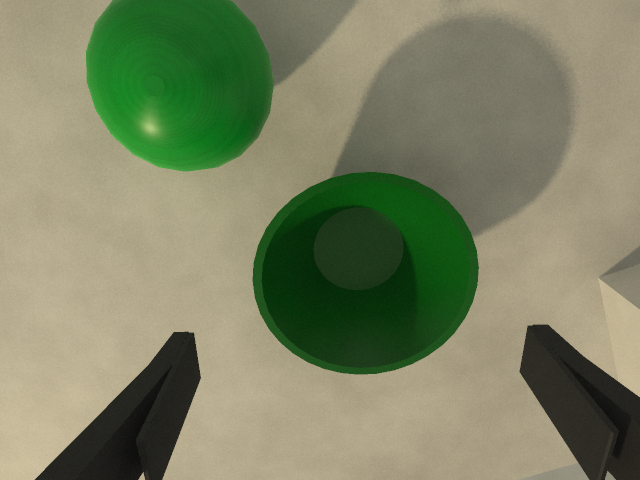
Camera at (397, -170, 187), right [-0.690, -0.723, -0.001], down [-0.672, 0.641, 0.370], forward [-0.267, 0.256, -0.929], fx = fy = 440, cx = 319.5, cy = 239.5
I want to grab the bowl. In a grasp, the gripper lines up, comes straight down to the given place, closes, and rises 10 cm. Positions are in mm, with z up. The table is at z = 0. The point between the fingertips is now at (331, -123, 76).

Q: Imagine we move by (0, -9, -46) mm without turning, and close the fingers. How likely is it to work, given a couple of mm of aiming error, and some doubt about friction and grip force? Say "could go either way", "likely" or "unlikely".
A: likely

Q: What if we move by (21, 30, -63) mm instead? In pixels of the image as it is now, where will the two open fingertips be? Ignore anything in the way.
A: (154, 277) and (376, 272)

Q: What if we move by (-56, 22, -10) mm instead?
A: (281, 464) and (546, 459)

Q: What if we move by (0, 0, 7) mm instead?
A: (191, 369) and (532, 362)

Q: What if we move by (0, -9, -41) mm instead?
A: (240, 276) and (496, 270)
